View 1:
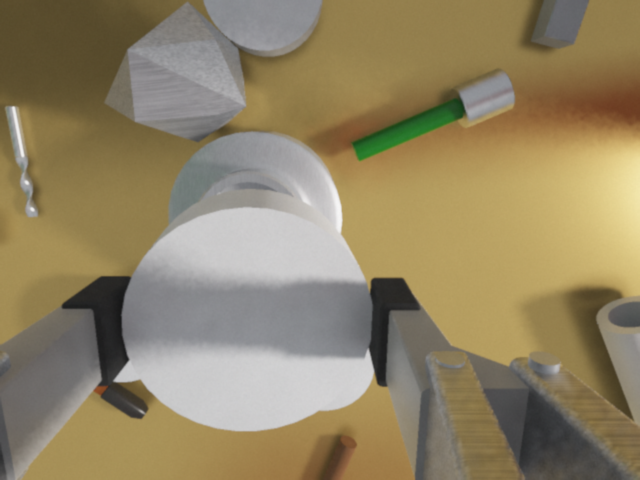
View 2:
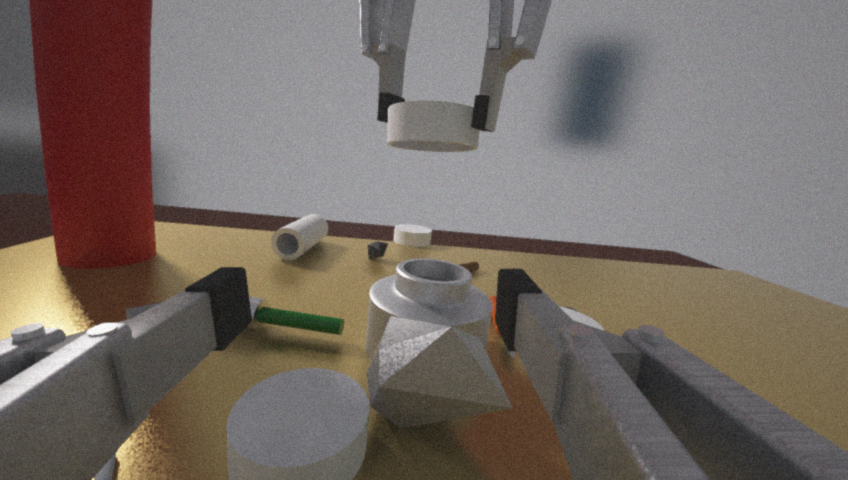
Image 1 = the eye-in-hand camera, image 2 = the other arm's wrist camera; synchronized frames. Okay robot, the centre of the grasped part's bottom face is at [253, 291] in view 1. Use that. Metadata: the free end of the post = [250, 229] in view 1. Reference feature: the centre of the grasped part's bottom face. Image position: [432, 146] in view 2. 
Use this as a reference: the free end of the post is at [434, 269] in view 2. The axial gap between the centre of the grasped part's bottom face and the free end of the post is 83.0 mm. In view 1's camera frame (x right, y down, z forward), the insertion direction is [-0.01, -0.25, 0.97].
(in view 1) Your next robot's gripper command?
Swing the grasped part's tail end 5.7 degrees left and 3.1 degrees toward the top of the picture, pivoting on its leading end. Shift the grasped part 12.4 mm left and 0.8 mm toward the bottom of the picture. Then push it straight on.
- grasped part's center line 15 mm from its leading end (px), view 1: [252, 315]
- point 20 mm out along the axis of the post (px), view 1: [243, 239]
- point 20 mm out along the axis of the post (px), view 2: [437, 242]
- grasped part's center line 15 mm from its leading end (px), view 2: [433, 123]
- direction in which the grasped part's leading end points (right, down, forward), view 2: [-0.05, 0.99, 0.15]
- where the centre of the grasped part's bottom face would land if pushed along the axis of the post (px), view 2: [418, 265]
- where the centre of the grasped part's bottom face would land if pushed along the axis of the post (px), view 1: [276, 227]
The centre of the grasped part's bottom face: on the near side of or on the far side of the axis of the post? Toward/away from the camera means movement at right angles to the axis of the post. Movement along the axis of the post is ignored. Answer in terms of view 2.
far side
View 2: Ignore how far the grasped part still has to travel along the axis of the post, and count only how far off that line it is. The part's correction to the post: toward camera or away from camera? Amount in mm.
Toward camera, 4.7 mm.
